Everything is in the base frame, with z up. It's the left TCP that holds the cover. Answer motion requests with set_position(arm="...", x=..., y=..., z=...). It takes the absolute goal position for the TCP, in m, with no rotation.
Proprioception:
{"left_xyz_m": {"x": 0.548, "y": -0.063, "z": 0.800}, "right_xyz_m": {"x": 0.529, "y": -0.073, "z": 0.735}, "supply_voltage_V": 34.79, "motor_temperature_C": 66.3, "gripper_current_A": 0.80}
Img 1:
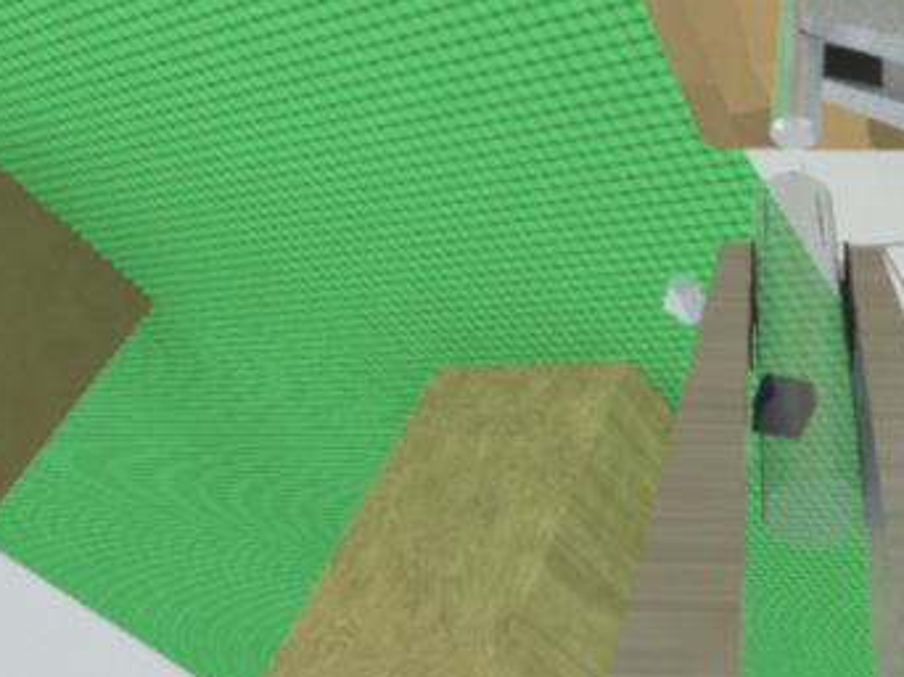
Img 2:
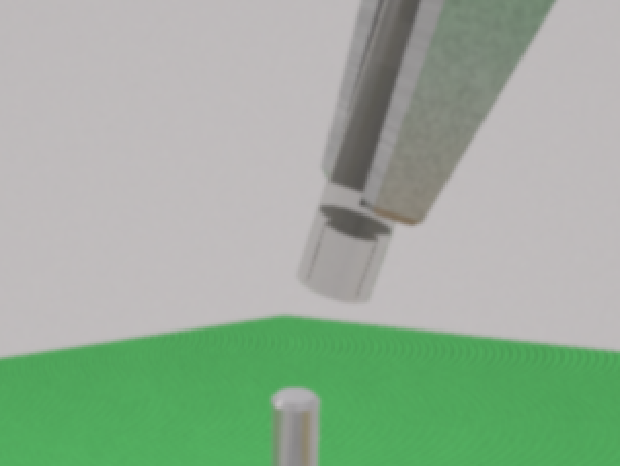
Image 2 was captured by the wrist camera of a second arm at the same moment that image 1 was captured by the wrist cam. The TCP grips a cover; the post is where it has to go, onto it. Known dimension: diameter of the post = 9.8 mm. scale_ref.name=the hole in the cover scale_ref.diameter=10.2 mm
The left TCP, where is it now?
{"x": 0.548, "y": -0.063, "z": 0.800}
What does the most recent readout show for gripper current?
0.80 A
